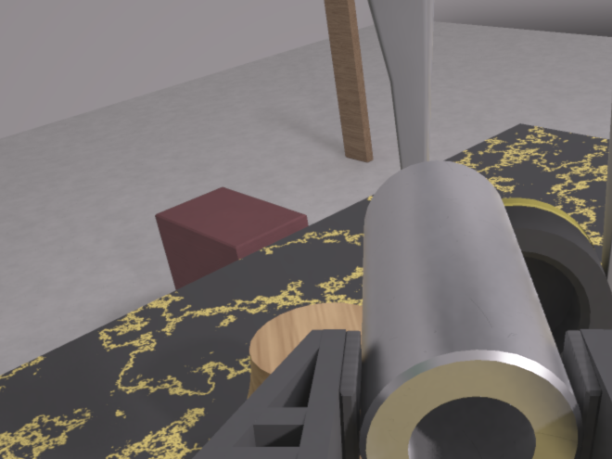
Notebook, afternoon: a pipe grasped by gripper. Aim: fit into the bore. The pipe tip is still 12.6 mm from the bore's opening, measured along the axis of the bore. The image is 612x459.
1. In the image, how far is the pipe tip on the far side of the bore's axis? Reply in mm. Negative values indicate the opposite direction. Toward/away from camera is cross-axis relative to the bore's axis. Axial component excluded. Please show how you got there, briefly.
Leading end at (435, 229), bore at (516, 319)
Gap along the axis ≈ 12.6 mm
Pushed straight in, it lands at (437, 210)
Its miss has a component of 112.2 px closer to the camera
Scale that way ≈ 4.12 px/mm
Offset = 112.2 / 4.12 = 27.2 mm
So: -27.2

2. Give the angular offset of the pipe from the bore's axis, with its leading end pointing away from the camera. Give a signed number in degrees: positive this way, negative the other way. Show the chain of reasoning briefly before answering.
Leading end at (435, 229)
50 mm back along its center line: (458, 366)
If it were straight, that would be at (423, 343)
The difference has a component of 26.0 px farther from the camera
At about 5.91 px/mm, that's 26.0 / 5.91 = 4.4 mm
Its tail end leans asin(4.4 / 50) = 5° that way, so its leading end points closer to the camera
So: -5

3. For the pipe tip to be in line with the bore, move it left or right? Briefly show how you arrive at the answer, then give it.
Leading end at (435, 229), bore at (516, 319)
Gap along the axis ≈ 12.6 mm
Pushed straight in, it lands at (437, 210)
Its miss has a component of 75.1 px left
Scale that way ≈ 4.46 px/mm
Offset = 75.1 / 4.46 = 16.8 mm
So: right

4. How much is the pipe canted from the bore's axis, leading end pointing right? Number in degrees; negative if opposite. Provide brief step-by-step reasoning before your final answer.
Leading end at (435, 229)
50 mm back along its center line: (458, 366)
If it were straight, that would be at (423, 343)
The difference has a component of 33.3 px right
At about 6.72 px/mm, that's 33.3 / 6.72 = 5.0 mm
Its tail end leans asin(5.0 / 50) = 6° that way, so its leading end points left
So: -6

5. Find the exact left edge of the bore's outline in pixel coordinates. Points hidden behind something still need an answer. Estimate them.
(452, 321)

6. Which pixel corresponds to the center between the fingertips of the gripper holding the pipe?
(461, 372)

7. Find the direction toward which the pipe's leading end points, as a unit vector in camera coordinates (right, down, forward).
[-0.03, -0.52, 0.85]

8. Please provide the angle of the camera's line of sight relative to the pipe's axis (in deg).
25 deg
